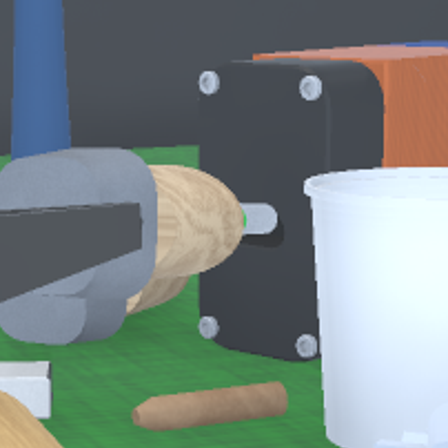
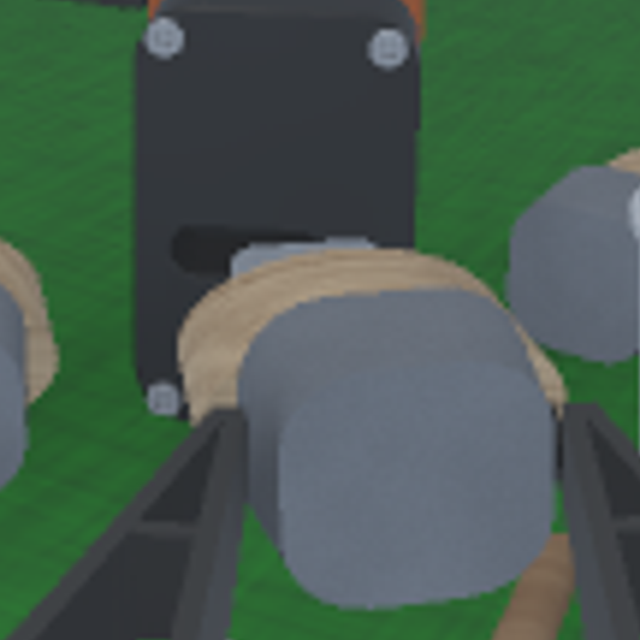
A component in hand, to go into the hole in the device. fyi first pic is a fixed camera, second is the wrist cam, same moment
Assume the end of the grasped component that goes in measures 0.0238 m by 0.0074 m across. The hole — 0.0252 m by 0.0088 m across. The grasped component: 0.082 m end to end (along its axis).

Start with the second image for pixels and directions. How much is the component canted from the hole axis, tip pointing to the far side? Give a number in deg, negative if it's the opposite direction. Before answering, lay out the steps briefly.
Tip at [305, 263]
50 mm back along its center line: [364, 382]
If it were straight, that would be at [285, 417]
The difference has a component of 41.9 px to the near side
At about 6.64 px/mm, that's 41.9 / 6.64 = 6.3 mm
Its rear end leans asin(6.3 / 50) = 7° that way, so its tip points to the far side
Answer: 7
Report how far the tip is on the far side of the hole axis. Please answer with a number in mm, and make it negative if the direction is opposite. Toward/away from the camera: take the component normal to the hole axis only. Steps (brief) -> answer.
The second image: tip at [305, 263], hole at [245, 255]
The first image: tip at [239, 217], hole at [247, 228]
Let g be the gap along the axis, d the offset away from the second image's camera, and s the offset to the right in the second image
s ≈ 9.7 mm
In the second image it looks -0.7 mm out along the axis: 0.41 g + 0.91 d - 0.04 s = -0.7
In the first image it looks 1.6 mm out along the axis: 0.69 g + 0.25 d - 0.68 s = 1.6
Solving: g = 14.3 mm, d = -6.8 mm
Answer: -6.8
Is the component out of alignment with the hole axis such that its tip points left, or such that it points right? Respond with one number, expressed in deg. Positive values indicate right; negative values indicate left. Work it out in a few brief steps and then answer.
Tip at [305, 263]
50 mm back along its center line: [364, 382]
If it were straight, that would be at [285, 417]
The difference has a component of 71.8 px right
At about 7.9 px/mm, that's 71.8 / 7.9 = 9.1 mm
Its rear end leans asin(9.1 / 50) = 10° that way, so its tip points left
Answer: -10
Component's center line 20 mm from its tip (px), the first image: [196, 219]
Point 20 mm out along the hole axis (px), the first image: [194, 237]
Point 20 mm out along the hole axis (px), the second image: [234, 306]
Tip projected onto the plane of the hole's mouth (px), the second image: [309, 229]
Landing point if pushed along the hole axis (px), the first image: [276, 211]
